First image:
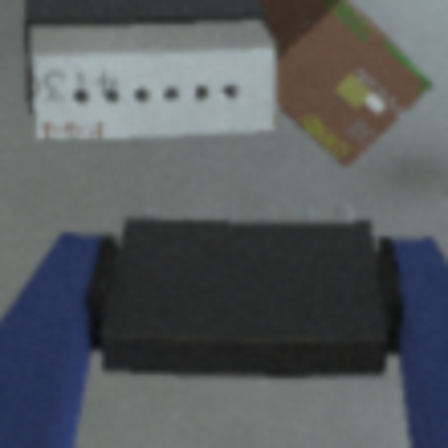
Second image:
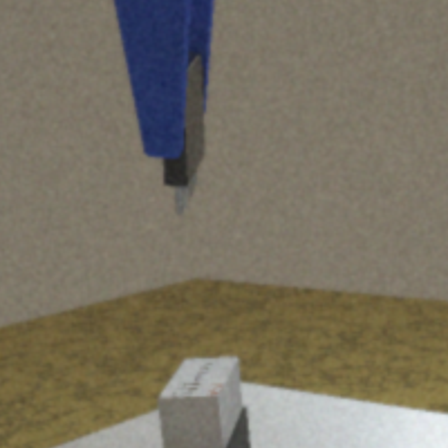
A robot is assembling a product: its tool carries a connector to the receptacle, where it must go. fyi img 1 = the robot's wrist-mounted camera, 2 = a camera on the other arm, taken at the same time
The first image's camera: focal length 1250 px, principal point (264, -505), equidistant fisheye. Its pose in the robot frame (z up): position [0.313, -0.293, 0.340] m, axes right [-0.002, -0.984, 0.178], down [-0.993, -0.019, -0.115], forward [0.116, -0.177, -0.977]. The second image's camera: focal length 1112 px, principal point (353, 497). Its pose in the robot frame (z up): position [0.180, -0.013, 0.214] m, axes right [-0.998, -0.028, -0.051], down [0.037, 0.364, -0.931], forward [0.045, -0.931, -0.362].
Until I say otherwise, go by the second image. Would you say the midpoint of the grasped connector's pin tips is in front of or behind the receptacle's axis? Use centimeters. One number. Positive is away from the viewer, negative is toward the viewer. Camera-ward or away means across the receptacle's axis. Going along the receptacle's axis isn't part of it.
0.79

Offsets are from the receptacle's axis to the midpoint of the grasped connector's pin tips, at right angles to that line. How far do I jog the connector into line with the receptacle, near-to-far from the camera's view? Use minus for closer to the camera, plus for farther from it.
-7.9 mm

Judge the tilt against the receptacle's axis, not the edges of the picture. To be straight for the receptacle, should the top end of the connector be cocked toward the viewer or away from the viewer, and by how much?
Away from the viewer, 11°

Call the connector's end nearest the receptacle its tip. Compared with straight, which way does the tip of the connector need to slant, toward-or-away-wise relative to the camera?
Toward the camera

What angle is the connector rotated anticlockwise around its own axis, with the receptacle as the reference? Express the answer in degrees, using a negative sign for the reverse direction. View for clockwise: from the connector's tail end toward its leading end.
0

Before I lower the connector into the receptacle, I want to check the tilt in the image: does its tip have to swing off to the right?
Yes

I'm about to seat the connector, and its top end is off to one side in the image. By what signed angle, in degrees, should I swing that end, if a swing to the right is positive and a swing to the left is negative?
-3°
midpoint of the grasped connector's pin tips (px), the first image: (249, 209)
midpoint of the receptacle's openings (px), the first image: (155, 95)
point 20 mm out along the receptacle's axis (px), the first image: (168, 139)
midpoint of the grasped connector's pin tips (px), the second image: (187, 198)
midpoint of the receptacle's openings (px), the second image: (200, 376)
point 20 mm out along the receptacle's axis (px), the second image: (192, 304)
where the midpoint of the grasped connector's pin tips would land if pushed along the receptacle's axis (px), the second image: (204, 368)
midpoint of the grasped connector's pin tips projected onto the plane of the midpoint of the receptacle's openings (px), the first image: (202, 93)
